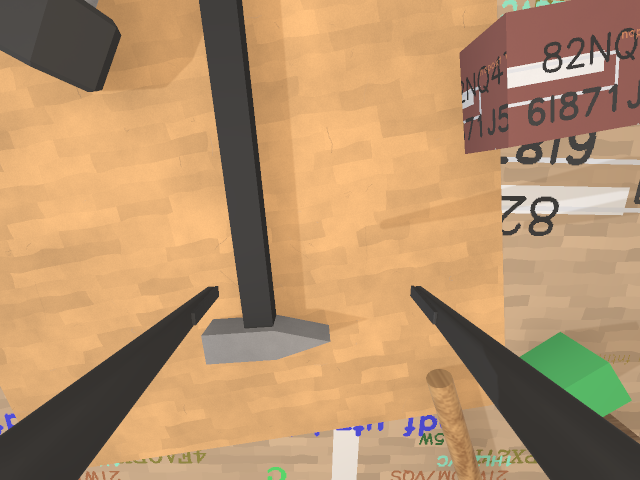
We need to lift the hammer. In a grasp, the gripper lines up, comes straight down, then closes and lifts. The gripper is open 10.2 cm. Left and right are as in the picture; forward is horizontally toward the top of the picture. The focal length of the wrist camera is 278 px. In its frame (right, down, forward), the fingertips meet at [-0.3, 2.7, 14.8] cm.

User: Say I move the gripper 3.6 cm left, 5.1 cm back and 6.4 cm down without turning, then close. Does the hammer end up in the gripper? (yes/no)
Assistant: yes
